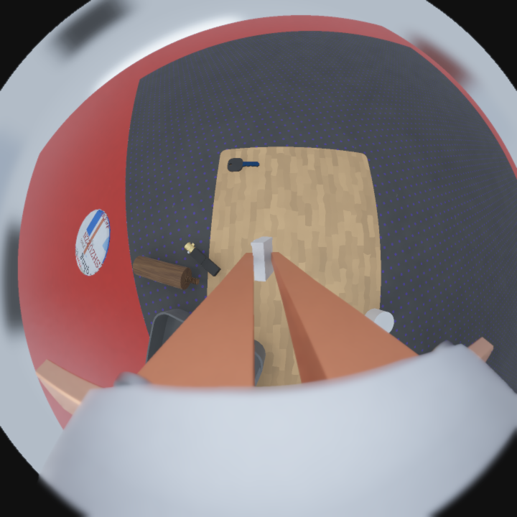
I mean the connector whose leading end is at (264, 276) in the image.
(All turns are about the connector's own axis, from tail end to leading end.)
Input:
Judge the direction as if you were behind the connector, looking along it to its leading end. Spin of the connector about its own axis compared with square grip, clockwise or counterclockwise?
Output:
Clockwise

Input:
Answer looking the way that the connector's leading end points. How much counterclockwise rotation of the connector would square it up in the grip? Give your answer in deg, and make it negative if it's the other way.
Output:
+22

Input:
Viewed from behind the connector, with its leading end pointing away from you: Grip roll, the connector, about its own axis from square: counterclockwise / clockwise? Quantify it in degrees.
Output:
22° clockwise

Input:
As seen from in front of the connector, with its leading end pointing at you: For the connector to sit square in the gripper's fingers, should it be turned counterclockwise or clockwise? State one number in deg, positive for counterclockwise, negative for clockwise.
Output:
-22
